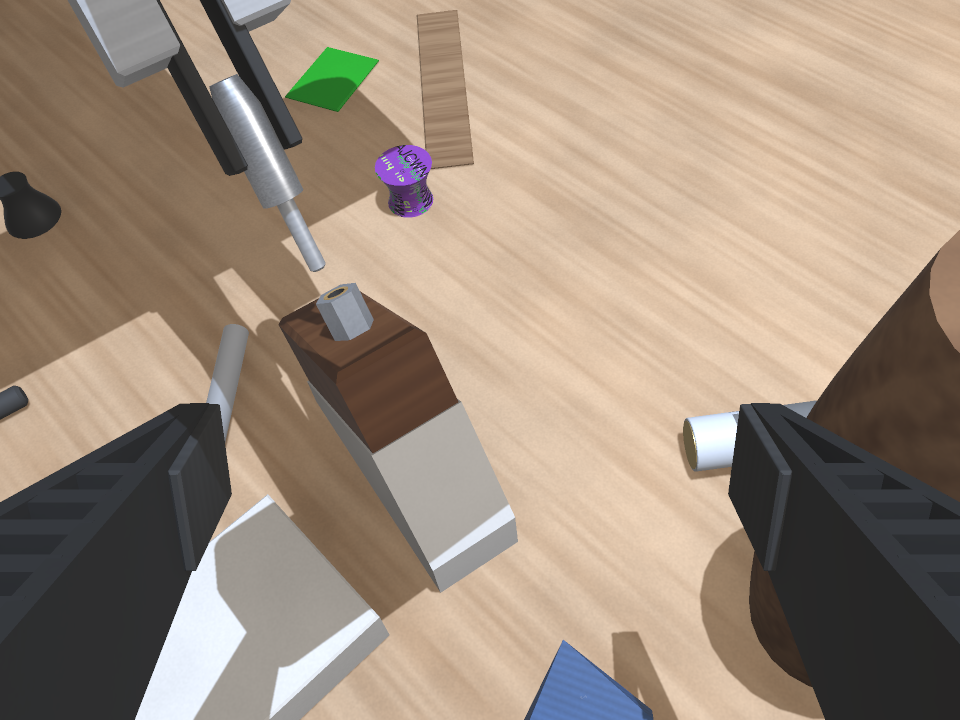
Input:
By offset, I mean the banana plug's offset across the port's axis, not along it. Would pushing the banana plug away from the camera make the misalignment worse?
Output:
Yes

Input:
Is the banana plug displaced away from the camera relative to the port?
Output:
Yes

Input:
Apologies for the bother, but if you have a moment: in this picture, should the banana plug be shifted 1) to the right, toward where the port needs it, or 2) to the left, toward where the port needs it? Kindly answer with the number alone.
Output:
1

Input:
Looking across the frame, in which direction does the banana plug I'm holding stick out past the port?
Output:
To the left.
